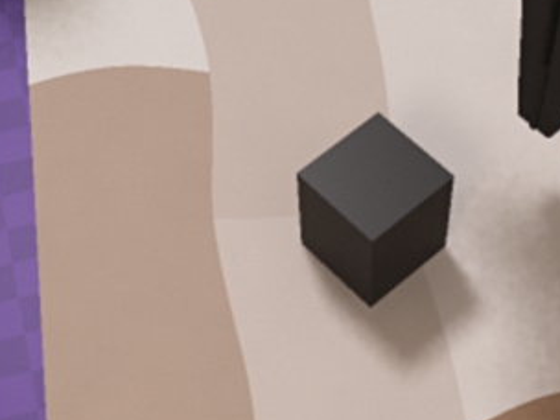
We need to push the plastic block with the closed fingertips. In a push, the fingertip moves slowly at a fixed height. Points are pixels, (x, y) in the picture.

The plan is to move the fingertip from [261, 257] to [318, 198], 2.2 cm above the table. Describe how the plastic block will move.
It slides, and turns clockwise by about 10° (seen from above).
